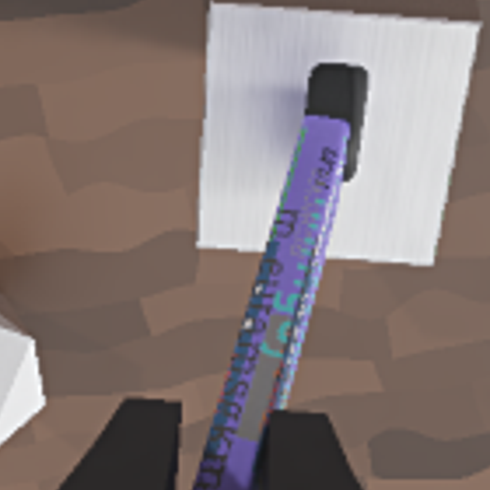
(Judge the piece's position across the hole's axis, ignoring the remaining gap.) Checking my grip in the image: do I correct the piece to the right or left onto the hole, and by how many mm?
Right, 1.4 mm

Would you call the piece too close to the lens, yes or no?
No

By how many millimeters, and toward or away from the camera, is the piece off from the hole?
3.1 mm away from the camera.

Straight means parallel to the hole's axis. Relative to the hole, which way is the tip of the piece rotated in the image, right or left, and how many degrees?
Right, 10 degrees

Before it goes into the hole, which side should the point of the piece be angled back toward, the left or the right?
It should be angled back toward the left.

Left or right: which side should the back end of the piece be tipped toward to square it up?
Right

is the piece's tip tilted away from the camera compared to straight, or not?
no
